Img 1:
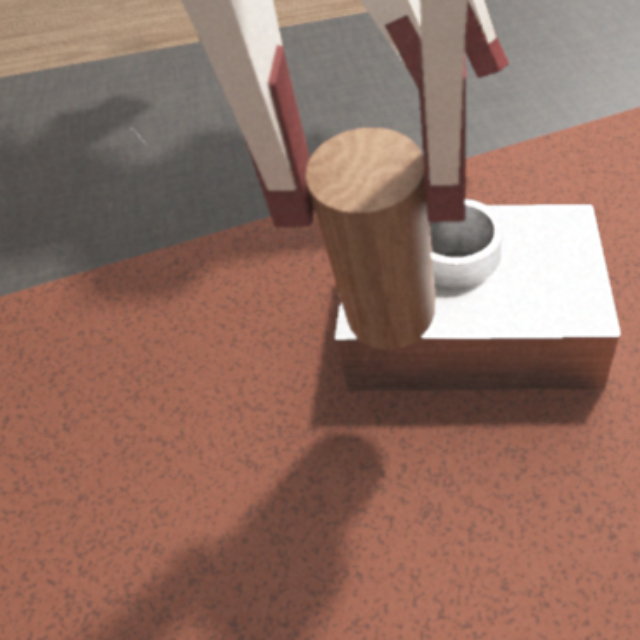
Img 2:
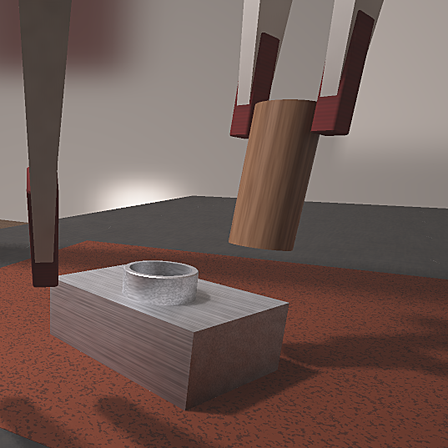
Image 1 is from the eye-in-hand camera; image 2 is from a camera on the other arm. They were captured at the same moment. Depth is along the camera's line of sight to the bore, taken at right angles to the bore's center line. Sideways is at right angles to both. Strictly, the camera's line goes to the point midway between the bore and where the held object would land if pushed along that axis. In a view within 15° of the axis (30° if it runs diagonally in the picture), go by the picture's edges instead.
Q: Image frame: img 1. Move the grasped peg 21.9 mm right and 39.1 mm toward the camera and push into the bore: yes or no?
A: No. That move goes the wrong way. Swing the grasped peg's tail end 6° away from the camera, pivoting on its tip. Move the grasped peg 21.9 mm right and 39.1 mm away from the camera. Then push it straight in.
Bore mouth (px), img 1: [456, 229]
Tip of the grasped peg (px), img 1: [390, 309]
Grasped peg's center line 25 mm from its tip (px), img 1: [381, 256]
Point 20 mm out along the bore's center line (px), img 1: [456, 184]
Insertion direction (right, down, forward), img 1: [0.02, 0.70, 0.72]
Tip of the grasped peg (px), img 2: [259, 245]
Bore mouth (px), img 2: [160, 268]
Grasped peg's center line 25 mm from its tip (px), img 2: [272, 187]
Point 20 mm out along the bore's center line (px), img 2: [164, 221]
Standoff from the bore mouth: 8.6 mm
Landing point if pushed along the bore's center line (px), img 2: [256, 265]
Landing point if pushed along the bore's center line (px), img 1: [393, 327]

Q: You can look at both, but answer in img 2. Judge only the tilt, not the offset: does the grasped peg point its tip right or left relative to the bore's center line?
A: Left

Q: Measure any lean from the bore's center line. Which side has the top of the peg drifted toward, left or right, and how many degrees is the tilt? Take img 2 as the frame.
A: Right, 4°
